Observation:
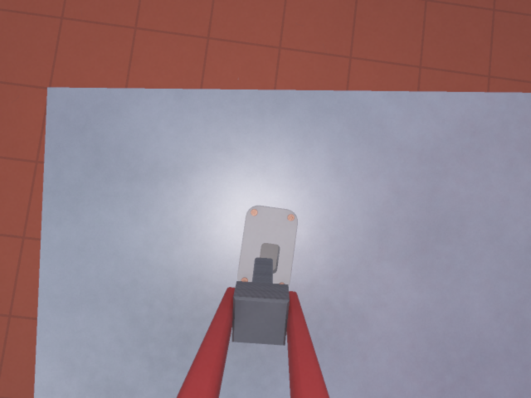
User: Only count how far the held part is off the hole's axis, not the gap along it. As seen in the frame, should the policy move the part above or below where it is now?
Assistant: Above
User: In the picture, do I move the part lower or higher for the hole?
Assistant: Move it higher in the picture.
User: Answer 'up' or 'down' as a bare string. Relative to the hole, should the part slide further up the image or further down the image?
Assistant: up
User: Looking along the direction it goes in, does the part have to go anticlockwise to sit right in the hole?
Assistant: No
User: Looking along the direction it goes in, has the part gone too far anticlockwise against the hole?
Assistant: Yes
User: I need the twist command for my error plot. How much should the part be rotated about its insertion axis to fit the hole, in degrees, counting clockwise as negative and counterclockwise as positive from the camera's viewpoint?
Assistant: -5°
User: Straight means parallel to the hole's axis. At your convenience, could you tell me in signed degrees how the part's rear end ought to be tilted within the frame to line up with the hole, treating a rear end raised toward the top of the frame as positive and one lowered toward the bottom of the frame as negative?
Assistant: +22°
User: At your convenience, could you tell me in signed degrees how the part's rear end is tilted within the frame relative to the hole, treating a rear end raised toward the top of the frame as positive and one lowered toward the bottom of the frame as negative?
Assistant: -22°
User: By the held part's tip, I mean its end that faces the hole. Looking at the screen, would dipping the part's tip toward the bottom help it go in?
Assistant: Yes
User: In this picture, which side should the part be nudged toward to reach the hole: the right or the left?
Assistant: It should be nudged toward the right.
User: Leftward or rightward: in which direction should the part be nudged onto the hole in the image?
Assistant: Rightward
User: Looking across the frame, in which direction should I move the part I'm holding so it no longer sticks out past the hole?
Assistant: To the right.
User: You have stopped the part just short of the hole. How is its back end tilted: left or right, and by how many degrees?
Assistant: Left, 4°
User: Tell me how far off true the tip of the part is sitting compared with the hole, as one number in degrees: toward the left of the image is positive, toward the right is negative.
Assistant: -4°
